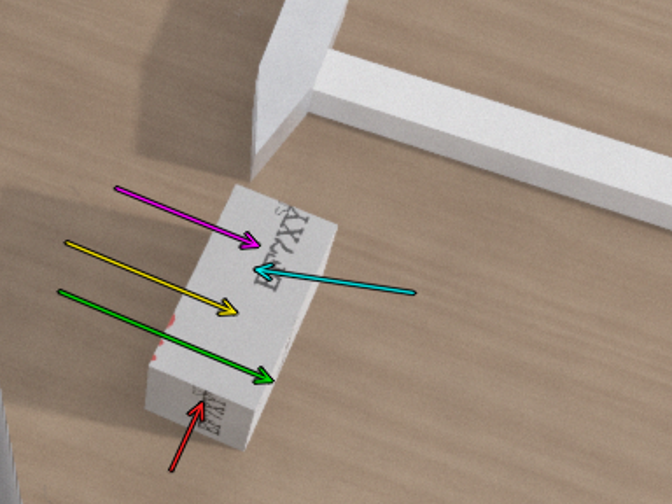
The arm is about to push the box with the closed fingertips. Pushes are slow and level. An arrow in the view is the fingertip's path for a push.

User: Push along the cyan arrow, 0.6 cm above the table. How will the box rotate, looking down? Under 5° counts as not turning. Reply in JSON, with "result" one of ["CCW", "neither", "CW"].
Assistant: {"result": "CCW"}

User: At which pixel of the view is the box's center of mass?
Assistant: [240, 318]

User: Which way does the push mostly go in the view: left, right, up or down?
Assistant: left

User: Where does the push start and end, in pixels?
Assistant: From [413, 293] to [256, 269]
